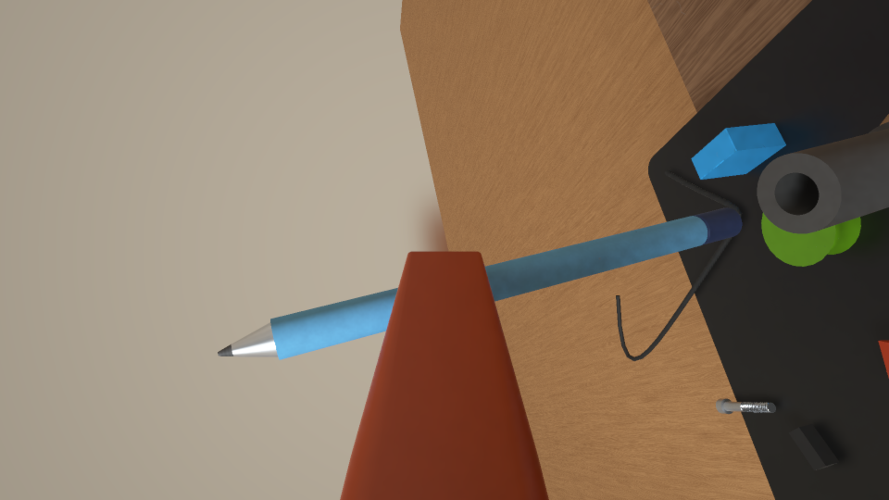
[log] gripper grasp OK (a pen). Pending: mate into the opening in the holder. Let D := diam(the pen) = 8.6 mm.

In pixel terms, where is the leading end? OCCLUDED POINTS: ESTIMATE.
(730, 221)
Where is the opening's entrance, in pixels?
(795, 194)
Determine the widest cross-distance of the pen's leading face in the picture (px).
23 px
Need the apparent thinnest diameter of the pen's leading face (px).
20 px
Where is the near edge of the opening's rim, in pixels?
(817, 187)
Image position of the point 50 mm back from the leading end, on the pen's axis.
(584, 259)
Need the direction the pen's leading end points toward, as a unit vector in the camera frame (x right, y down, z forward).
[0.93, -0.21, 0.31]
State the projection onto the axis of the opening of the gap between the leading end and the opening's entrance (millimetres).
11.7 mm
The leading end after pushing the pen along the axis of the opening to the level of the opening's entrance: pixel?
(760, 212)
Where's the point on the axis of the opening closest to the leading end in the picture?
(764, 203)
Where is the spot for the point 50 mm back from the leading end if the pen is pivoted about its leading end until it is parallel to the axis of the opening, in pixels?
(585, 265)
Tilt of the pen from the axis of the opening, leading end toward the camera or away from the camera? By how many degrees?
away, 1°
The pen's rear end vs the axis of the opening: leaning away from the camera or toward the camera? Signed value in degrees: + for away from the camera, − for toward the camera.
-1
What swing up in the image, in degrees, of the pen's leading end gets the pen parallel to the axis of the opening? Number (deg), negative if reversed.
2
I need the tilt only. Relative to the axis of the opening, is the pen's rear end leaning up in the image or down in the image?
up
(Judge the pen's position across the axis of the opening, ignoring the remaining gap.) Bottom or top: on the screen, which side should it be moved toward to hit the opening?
top
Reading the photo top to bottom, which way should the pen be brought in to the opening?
Toward the top
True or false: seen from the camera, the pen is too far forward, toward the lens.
False
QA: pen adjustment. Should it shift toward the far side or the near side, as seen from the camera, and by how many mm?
Near side, 11.7 mm
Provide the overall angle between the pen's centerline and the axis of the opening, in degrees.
2°
